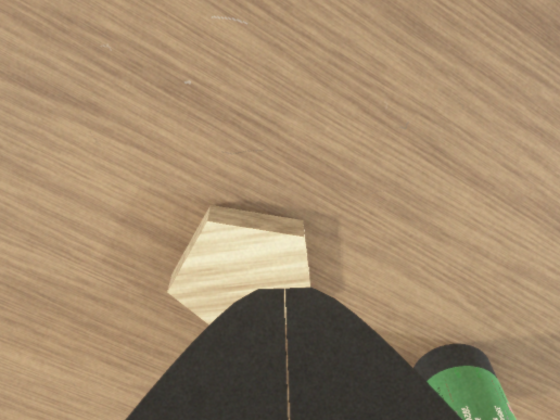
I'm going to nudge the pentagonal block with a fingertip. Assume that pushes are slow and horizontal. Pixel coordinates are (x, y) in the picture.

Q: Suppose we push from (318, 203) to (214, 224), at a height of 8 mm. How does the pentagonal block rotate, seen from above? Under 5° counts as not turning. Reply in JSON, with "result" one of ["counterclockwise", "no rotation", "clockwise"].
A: {"result": "counterclockwise"}

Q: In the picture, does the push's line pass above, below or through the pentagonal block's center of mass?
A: Above it

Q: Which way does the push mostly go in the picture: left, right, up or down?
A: left
